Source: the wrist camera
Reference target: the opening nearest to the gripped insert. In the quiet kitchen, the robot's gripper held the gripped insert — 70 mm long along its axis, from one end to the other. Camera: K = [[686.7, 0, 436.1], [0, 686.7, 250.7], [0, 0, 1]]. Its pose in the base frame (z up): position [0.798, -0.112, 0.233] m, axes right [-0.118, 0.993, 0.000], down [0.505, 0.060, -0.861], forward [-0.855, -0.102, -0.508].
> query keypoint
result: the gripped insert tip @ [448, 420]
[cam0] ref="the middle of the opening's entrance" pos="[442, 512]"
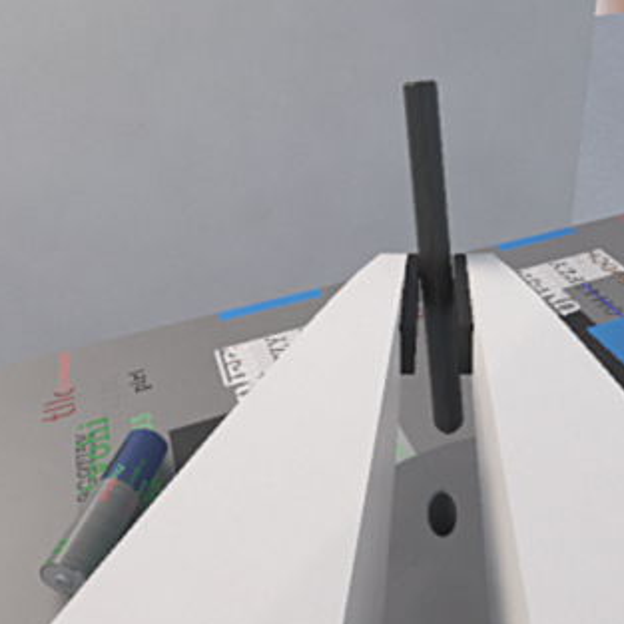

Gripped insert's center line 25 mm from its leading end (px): [439, 308]
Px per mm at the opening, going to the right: 4.1
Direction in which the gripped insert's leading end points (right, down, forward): [0.08, 0.97, 0.24]
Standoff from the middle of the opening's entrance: 35.1 mm
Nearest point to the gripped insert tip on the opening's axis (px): [443, 404]
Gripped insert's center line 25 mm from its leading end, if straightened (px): [449, 325]
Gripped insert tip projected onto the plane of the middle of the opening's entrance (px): [447, 529]

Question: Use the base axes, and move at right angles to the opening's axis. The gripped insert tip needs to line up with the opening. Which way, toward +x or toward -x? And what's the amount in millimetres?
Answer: 4.7 mm -x

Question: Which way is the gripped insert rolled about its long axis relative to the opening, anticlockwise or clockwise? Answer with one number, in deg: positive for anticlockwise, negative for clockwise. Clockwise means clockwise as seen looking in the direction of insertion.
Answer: 0.0

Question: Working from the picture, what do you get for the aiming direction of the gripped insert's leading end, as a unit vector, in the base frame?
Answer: [0.27, 0.11, -0.96]

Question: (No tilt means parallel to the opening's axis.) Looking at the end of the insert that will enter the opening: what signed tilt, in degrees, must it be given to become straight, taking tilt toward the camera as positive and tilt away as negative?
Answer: -16.2°

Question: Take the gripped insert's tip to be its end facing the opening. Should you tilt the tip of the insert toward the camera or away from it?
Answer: away

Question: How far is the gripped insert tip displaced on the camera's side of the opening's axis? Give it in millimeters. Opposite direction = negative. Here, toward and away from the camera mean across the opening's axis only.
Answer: 4.9

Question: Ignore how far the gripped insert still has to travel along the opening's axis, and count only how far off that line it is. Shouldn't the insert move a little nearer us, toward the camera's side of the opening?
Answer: No

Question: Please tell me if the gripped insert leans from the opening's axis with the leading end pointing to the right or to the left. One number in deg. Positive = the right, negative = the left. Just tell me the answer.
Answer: 5.0

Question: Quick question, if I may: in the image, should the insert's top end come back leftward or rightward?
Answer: It should come back 5.0° rightward.

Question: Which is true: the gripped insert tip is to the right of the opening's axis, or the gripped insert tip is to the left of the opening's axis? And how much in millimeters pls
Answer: 1.1 mm right

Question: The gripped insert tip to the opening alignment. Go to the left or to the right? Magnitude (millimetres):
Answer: 1.1 mm left

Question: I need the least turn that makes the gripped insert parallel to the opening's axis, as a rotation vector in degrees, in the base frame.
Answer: [-7, 16, 0]

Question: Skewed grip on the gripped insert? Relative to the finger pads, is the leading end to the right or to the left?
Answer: Right
